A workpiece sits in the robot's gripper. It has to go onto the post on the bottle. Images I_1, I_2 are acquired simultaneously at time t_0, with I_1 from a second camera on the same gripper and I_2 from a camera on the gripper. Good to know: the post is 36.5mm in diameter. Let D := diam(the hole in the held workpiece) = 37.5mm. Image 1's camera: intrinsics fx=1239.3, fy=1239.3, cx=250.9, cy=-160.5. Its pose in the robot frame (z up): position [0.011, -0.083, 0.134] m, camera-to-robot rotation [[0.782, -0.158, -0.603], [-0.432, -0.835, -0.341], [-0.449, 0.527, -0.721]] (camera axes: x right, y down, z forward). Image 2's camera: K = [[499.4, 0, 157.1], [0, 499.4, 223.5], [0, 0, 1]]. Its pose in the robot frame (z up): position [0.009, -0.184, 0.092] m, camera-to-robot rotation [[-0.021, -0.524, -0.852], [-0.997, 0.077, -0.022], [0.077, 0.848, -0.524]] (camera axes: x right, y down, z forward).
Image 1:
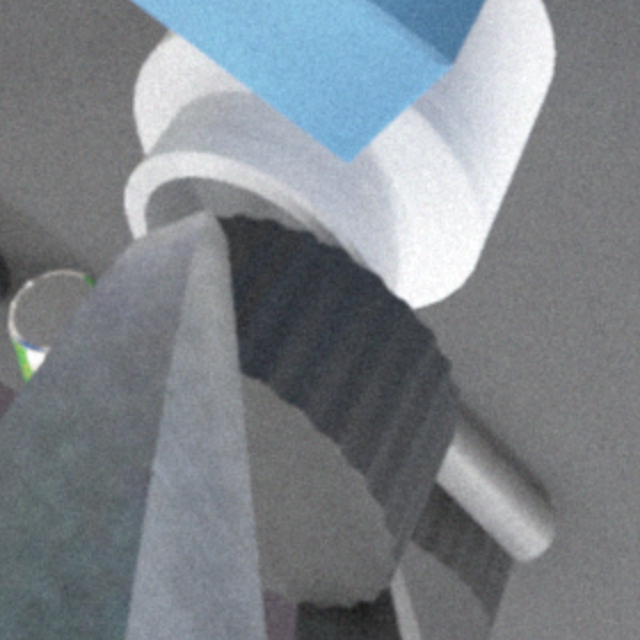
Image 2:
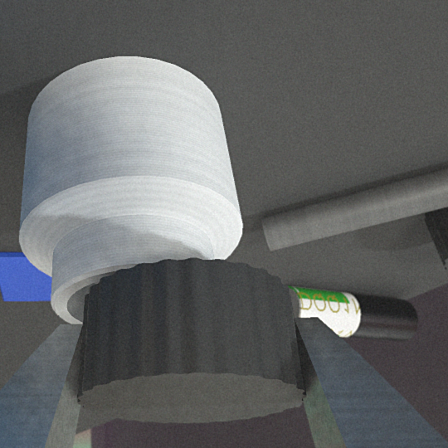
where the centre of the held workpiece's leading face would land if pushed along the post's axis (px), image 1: (312, 324)
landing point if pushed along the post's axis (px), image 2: (185, 291)
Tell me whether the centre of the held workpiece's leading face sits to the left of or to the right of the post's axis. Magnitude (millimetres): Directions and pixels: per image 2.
right, 10.6 mm
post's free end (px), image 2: (136, 305)
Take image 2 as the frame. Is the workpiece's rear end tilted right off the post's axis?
no
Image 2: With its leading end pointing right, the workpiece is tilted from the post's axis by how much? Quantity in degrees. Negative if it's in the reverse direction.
4
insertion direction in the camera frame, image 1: [0.45, -0.53, 0.72]
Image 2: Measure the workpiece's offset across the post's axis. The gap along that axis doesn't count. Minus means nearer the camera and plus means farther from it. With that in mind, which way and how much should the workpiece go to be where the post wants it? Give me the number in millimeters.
+4.9 mm
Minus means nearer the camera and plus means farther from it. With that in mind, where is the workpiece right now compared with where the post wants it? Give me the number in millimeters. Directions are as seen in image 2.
-4.9 mm
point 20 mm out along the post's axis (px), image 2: (142, 399)
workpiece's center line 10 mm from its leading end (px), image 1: (265, 408)
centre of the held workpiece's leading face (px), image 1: (302, 343)
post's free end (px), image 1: (245, 263)
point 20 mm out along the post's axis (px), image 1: (167, 397)
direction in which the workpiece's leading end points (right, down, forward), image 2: [-0.01, -0.85, 0.52]
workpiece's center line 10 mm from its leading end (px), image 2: (188, 352)
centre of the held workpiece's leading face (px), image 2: (186, 304)
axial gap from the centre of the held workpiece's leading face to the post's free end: 3.0 mm
